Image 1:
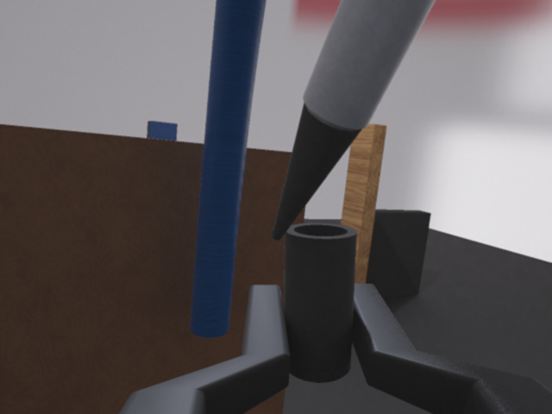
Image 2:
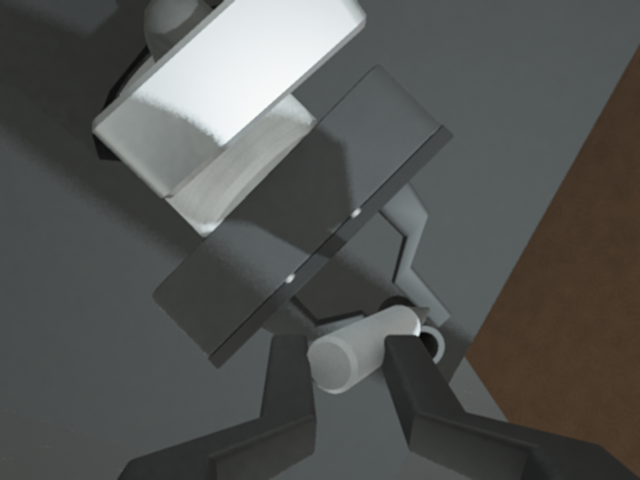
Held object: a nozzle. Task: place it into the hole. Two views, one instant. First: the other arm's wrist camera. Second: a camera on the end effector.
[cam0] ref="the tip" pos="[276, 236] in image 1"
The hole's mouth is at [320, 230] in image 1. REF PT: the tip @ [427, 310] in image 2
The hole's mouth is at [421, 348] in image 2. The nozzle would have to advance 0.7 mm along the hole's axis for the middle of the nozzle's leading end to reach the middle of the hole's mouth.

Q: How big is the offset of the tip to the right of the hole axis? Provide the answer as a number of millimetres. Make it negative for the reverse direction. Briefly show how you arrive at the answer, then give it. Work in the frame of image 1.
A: Tip at [276, 236], hole at [320, 230]
Gap along the axis ≈ 0.7 mm
Pushed straight in, it lands at [276, 240]
Its miss has a component of 43.6 px to the left
Scale that way ≈ 4.67 px/mm
Offset = 43.6 / 4.67 = 9.3 mm
Answer: -9.3
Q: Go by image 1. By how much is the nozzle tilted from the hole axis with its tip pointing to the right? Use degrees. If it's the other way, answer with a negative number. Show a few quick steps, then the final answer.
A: Tip at [276, 236]
30 mm back along its center line: [337, 105]
If it were straight, that would be at [278, 82]
The difference has a component of 58.6 px to the right
At about 5.79 px/mm, that's 58.6 / 5.79 = 10.1 mm
Its rear end leans asin(10.1 / 30) = 20° that way, so its tip points to the left
Answer: -20
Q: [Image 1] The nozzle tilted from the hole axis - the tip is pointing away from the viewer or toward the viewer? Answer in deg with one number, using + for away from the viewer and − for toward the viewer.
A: 29
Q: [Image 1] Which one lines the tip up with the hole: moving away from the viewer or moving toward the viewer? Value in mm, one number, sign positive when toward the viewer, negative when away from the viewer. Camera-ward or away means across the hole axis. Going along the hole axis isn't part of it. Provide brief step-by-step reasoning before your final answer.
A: Image 1: tip at [276, 236], hole at [320, 230]
Image 2: tip at [427, 310], hole at [421, 348]
Let g be the gap along the axis, d the offset away from image 1's camera, and s the offset to the right in image 1
s ≈ -9.3 mm
In image 1 it looks -1.6 mm out along the axis: 0.98 g + 0.21 d + 0.01 s = -1.6
In image 2 it looks -8.9 mm out along the axis: 0.51 g + 0.86 d + 0.02 s = -8.9
Solving: g = 0.7 mm, d = -10.6 mm
Answer: -10.6
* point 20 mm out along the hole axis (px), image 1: [323, 140]
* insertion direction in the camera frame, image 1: [-0.01, 0.99, 0.17]
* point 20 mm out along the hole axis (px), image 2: [442, 376]
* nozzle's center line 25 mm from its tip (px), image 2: [405, 322]
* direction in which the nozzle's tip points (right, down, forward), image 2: [0.46, -0.02, 0.89]
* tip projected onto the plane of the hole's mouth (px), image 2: [426, 309]
